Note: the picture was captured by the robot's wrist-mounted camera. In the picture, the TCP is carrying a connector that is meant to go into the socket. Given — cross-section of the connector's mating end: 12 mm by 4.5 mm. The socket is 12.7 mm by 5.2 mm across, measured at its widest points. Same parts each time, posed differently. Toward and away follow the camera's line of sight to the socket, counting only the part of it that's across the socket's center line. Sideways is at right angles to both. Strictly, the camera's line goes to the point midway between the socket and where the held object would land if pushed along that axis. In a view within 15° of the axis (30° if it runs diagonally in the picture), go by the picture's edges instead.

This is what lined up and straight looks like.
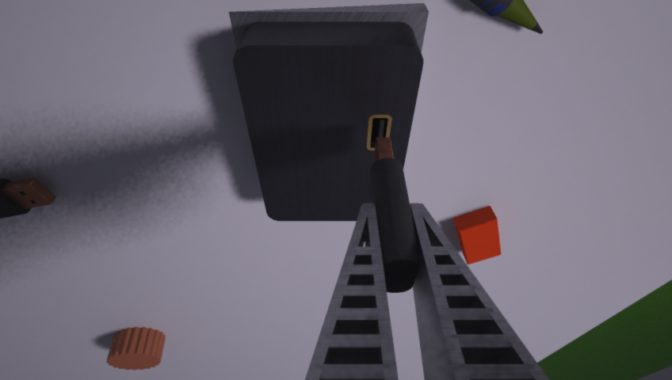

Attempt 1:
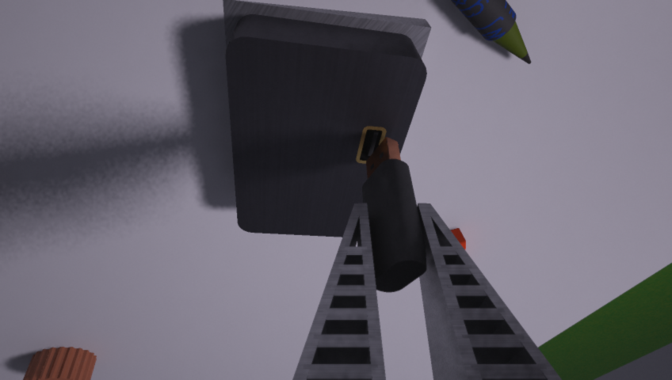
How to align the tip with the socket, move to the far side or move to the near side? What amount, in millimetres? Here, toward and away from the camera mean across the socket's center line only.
1.1 mm to the near side
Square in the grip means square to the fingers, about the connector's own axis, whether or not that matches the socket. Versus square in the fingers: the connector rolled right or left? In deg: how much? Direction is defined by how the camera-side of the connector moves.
28 degrees right
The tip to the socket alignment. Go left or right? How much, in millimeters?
2.9 mm left
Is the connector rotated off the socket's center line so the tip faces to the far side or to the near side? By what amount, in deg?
2 degrees to the near side
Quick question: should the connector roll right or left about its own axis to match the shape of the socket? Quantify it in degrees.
20 degrees left
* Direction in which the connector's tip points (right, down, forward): [0.00, -0.73, 0.69]

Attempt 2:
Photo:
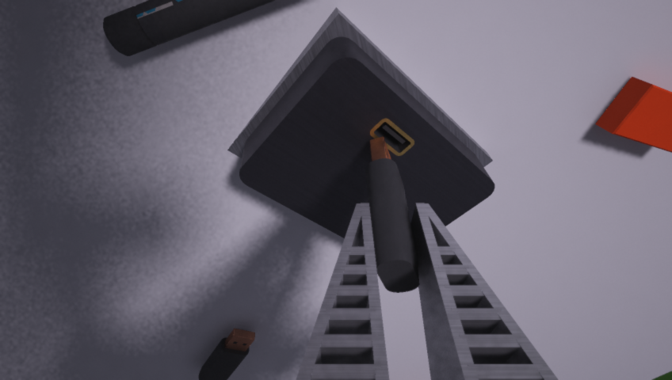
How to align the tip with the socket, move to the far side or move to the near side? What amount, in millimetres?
3.1 mm to the near side
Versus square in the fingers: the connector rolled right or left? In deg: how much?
20 degrees left
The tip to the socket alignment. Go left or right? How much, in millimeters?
4.8 mm right
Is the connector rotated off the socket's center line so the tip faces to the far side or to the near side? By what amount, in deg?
4 degrees to the near side
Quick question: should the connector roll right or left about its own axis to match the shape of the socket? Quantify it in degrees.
27 degrees left
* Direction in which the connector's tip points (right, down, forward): [0.00, -0.73, 0.69]

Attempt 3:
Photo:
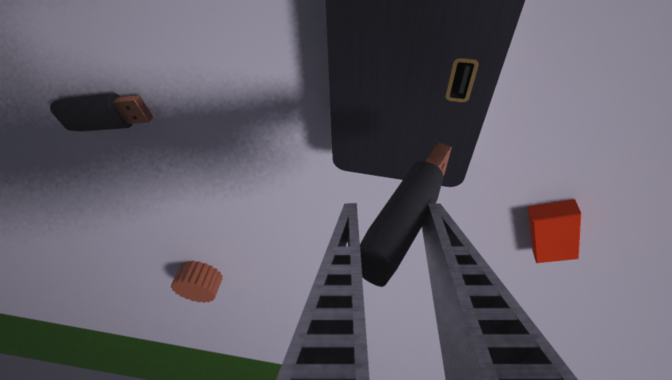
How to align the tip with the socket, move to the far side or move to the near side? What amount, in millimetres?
14.1 mm to the near side
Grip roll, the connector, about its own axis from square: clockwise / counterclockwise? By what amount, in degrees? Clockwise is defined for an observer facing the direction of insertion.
2 degrees counterclockwise
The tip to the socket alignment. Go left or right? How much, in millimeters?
4.9 mm right
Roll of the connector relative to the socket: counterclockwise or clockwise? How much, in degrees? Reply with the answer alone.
0 degrees
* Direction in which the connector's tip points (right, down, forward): [0.54, -0.63, 0.56]

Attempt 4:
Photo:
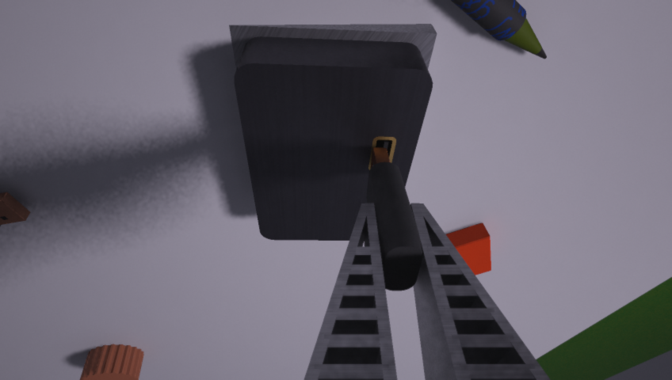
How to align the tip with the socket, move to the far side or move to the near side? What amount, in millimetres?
1.5 mm to the near side
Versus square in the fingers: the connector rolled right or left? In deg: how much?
2 degrees right
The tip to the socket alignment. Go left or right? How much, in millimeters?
1.8 mm right
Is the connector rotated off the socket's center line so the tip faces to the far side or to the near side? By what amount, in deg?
9 degrees to the far side
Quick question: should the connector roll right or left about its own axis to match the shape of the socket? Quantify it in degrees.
1 degree right
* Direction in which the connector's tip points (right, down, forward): [-0.03, -0.60, 0.80]

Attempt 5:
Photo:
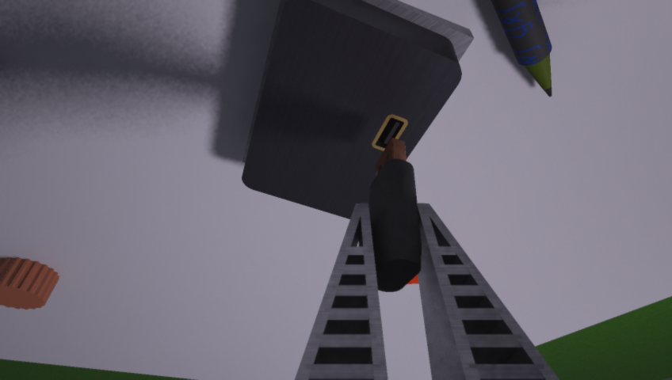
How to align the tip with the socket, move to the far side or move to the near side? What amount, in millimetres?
0.0 mm
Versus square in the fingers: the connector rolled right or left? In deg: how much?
20 degrees right
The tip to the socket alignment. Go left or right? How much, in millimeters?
0.0 mm
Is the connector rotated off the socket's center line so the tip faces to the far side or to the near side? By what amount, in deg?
0 degrees
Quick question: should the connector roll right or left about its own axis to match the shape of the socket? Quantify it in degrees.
0 degrees
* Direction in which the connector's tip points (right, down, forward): [0.08, -0.71, 0.69]

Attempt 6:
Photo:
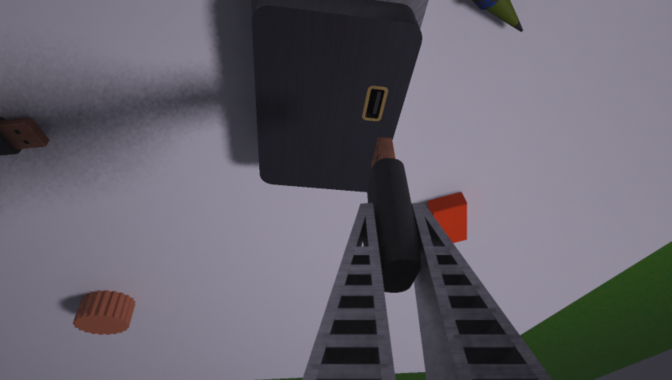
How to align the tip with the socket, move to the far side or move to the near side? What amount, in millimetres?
0.0 mm
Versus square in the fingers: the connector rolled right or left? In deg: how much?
7 degrees right
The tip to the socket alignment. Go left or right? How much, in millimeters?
0.0 mm
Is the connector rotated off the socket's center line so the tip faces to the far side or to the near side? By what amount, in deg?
0 degrees
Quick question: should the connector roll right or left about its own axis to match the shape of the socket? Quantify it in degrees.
0 degrees
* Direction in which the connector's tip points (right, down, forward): [0.00, -0.72, 0.69]

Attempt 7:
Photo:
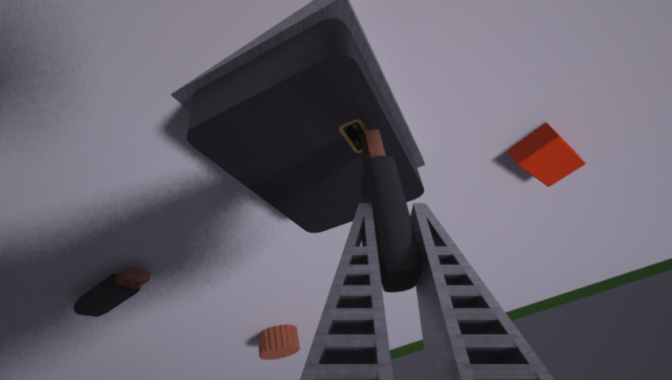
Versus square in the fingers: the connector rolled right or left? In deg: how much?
1 degree right
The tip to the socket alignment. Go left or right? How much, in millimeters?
3.2 mm left
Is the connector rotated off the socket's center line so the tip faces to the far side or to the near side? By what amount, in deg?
0 degrees
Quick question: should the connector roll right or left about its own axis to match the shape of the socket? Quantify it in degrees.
27 degrees left
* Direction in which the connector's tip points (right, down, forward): [-0.12, -0.81, 0.57]
